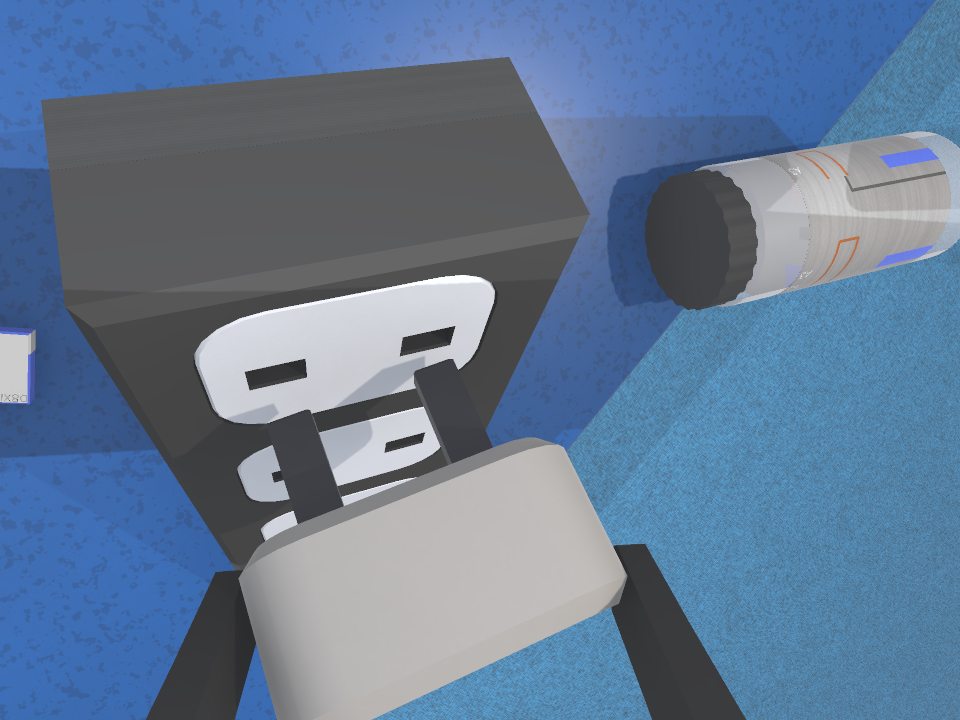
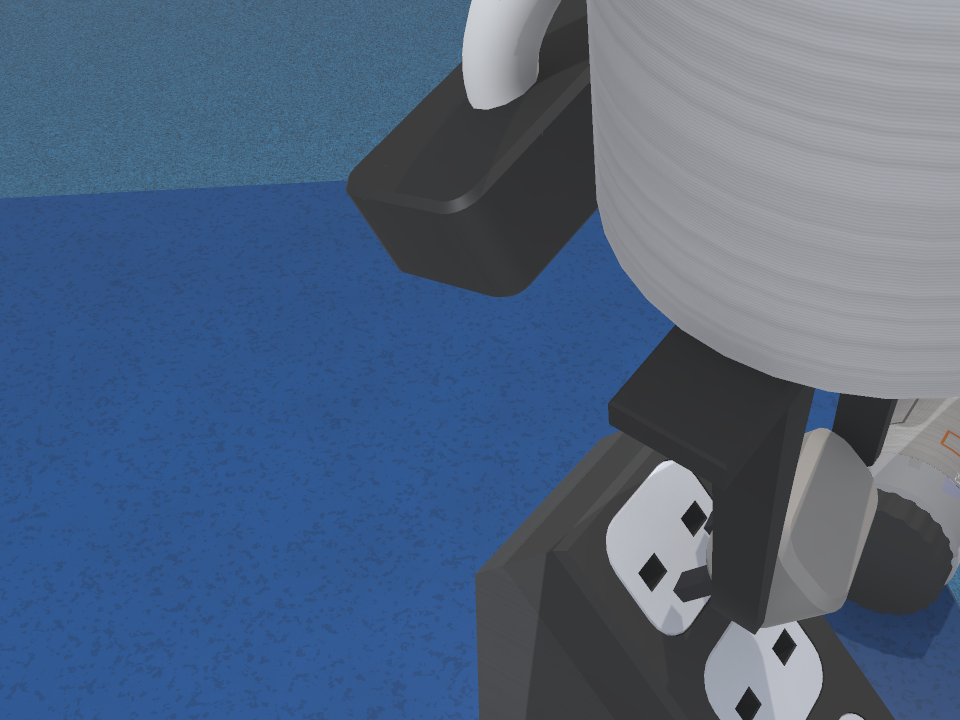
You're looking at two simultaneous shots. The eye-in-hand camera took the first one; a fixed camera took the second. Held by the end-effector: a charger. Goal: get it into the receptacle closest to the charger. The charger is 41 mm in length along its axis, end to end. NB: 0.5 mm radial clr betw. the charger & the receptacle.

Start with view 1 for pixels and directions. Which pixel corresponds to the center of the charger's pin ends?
(362, 393)
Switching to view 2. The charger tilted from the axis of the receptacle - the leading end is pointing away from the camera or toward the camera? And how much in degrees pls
3° toward
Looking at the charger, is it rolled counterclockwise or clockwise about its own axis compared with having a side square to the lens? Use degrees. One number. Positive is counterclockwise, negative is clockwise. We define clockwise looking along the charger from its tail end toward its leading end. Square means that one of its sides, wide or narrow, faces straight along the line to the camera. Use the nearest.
33
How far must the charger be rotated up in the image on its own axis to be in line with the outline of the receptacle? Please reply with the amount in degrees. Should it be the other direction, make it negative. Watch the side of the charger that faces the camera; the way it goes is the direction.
7
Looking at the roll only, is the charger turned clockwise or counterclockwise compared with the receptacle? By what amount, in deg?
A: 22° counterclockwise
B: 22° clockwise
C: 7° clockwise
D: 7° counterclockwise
D
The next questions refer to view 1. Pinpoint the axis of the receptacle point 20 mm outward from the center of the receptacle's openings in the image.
(394, 486)
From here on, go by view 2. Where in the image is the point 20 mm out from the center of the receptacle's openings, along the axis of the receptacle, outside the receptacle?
(735, 527)
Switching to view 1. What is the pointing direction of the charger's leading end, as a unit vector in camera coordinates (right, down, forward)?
[-0.39, -0.84, 0.38]
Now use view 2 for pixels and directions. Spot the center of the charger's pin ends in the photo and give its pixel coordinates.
(696, 556)
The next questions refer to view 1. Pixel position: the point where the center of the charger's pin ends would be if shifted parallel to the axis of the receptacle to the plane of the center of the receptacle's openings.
(356, 371)
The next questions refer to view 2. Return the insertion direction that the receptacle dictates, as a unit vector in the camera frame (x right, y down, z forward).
[-0.58, 0.31, 0.75]
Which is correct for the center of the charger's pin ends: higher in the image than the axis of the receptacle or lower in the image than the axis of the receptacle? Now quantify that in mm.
4 mm lower
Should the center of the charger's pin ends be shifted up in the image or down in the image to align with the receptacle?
up
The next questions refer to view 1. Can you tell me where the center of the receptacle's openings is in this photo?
(354, 357)
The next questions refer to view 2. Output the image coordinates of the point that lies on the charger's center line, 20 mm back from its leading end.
(761, 536)
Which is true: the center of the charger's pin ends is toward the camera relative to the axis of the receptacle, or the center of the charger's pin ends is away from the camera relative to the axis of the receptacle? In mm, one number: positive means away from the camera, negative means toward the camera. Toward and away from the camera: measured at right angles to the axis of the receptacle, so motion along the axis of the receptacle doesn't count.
2
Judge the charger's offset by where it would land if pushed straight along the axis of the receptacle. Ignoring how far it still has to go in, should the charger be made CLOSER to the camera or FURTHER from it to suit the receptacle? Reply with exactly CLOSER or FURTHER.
CLOSER
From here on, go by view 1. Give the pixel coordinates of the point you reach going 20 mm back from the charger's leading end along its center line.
(411, 518)
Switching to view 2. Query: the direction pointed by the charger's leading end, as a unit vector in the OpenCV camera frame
[-0.62, 0.35, 0.71]
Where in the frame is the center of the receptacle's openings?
(674, 544)
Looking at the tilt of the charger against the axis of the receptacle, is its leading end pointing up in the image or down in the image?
down
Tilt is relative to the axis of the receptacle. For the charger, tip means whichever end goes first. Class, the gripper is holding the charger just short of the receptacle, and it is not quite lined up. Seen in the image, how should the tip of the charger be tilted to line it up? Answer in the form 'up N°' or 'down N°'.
up 2°
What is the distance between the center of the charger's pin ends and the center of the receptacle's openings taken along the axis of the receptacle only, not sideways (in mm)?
4
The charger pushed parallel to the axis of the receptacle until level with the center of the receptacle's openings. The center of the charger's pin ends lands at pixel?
(685, 558)
